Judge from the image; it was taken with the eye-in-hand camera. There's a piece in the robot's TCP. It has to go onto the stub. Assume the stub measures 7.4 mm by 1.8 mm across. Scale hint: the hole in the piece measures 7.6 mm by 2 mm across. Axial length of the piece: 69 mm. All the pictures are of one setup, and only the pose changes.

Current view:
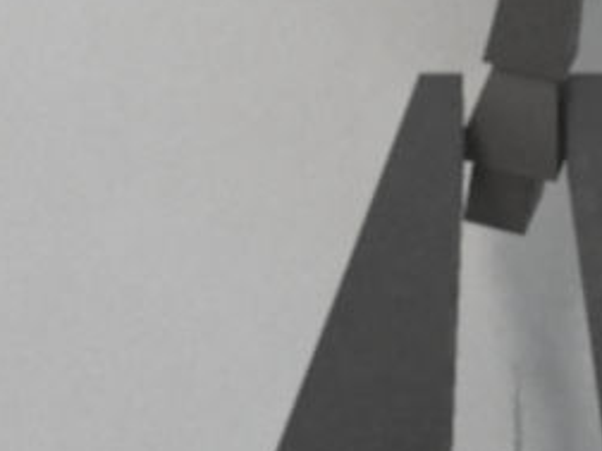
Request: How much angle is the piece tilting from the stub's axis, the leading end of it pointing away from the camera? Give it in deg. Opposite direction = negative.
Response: -2

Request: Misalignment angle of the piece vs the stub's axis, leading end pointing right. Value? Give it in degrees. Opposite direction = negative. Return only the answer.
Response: -10

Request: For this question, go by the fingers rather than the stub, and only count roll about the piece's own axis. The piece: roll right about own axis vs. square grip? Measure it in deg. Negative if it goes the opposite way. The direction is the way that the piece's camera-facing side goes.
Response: -13

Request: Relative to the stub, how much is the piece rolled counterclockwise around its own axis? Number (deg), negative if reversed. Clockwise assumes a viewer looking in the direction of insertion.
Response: -13

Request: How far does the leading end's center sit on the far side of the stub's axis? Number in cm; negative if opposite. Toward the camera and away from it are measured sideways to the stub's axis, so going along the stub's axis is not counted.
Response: -0.33
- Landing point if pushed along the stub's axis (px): (507, 389)
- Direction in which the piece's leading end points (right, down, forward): [-0.16, 0.92, 0.35]

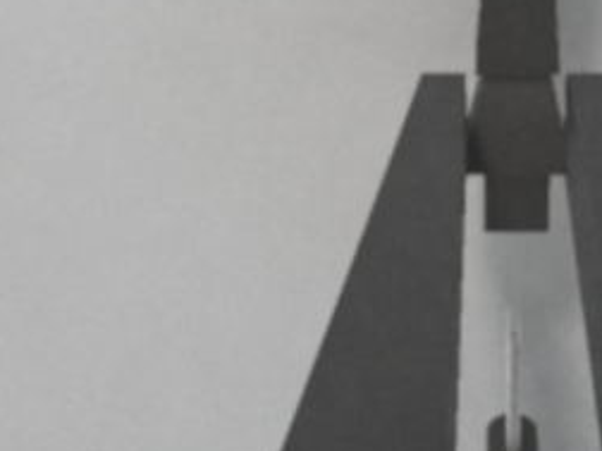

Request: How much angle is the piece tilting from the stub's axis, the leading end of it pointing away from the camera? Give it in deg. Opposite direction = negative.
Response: 0

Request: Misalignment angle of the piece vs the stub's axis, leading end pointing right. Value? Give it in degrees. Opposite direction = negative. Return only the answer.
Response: 0

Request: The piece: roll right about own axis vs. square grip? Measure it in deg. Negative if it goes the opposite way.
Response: 0

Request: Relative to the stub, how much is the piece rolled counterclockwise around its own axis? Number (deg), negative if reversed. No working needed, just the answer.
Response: 0

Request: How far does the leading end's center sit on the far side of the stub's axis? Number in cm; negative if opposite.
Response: 0.00
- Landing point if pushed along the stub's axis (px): (513, 318)
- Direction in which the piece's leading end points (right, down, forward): [0.00, 0.92, 0.38]
